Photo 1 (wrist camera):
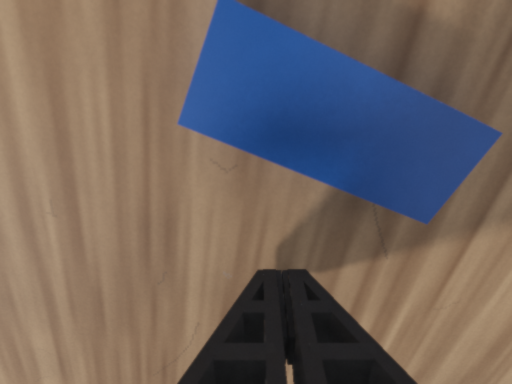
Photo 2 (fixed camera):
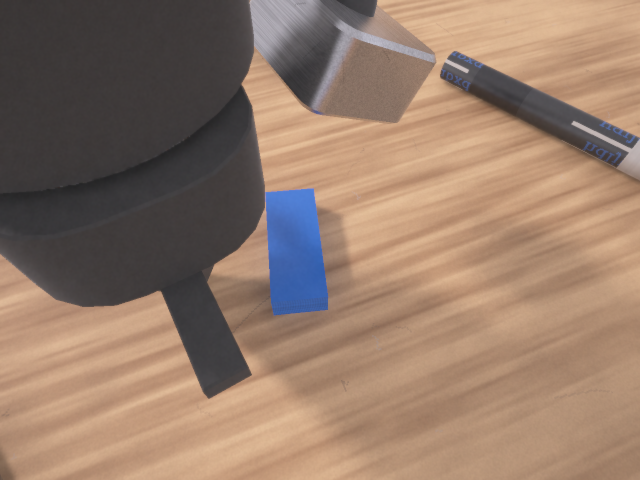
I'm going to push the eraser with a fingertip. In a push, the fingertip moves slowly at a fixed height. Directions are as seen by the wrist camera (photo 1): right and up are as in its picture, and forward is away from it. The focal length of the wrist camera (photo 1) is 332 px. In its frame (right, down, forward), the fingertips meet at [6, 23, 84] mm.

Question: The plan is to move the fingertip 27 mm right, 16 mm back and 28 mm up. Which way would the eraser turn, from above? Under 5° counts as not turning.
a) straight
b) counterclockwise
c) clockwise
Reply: b
